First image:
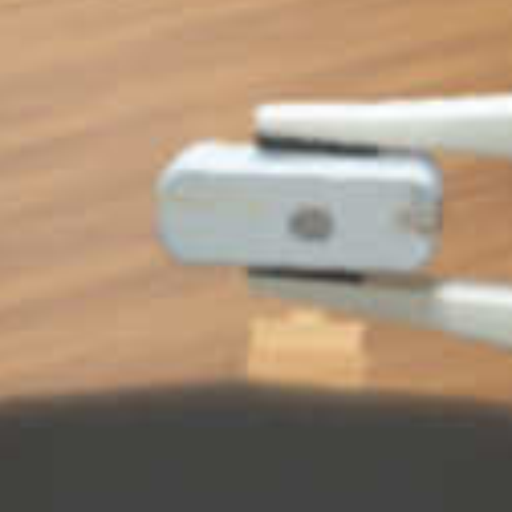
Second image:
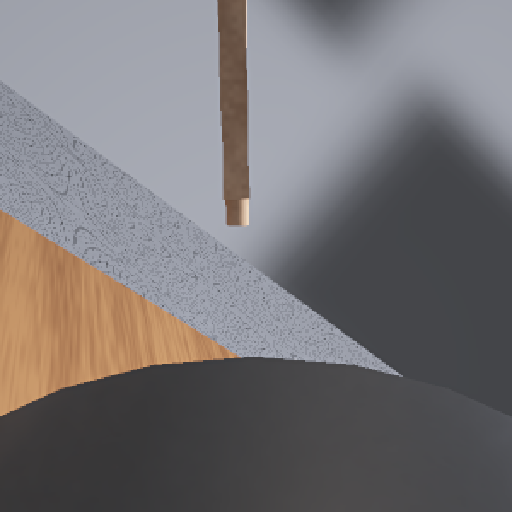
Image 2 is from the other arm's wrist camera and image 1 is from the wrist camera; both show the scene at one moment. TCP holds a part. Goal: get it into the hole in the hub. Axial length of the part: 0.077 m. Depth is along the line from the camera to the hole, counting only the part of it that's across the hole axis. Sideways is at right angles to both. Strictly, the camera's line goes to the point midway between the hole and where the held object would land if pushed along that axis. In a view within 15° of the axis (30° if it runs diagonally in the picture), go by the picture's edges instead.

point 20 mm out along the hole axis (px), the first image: (293, 260)
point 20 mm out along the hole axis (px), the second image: (271, 275)
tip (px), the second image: (237, 224)
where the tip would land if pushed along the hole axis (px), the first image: (332, 267)
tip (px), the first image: (307, 327)
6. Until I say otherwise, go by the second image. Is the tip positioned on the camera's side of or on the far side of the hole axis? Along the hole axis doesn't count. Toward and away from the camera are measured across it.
camera's side
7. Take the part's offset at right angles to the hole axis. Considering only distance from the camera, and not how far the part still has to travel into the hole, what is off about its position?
It is too close to the camera
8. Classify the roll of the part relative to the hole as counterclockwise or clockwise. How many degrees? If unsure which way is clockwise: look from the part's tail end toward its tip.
2° clockwise
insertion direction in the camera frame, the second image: [0.02, 0.98, 0.19]
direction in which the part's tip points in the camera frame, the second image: [0.00, 0.95, 0.30]
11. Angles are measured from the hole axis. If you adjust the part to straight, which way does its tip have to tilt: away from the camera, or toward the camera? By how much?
Toward the camera, 6 degrees
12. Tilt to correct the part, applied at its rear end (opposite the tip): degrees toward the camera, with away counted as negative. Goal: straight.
-6°
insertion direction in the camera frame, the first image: [0.08, -0.38, 0.92]
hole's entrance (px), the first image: (311, 225)
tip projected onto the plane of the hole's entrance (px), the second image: (242, 381)
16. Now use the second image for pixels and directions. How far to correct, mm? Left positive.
-6.0 mm
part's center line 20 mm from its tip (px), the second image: (235, 107)
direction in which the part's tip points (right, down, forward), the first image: [-0.03, -0.38, 0.93]
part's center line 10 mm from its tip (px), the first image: (306, 352)
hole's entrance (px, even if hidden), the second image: (273, 377)
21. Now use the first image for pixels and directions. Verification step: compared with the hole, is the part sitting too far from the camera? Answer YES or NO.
YES
